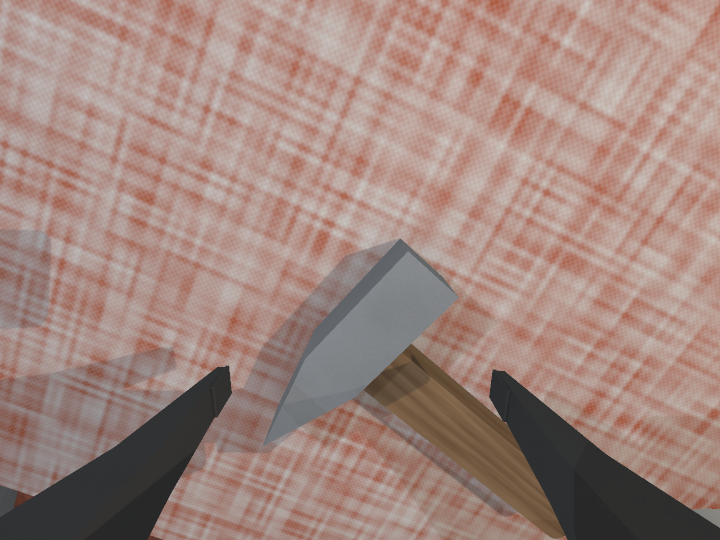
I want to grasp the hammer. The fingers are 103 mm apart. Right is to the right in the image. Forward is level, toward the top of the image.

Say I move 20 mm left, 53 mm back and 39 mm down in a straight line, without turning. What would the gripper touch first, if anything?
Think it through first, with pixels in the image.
Path of the gripper's tip: [360, 381] to [325, 425]
Height above the table: 48 mm to 9 mm
After 45 mm, a finger hits the hammer at [438, 425].
Answer: The hammer
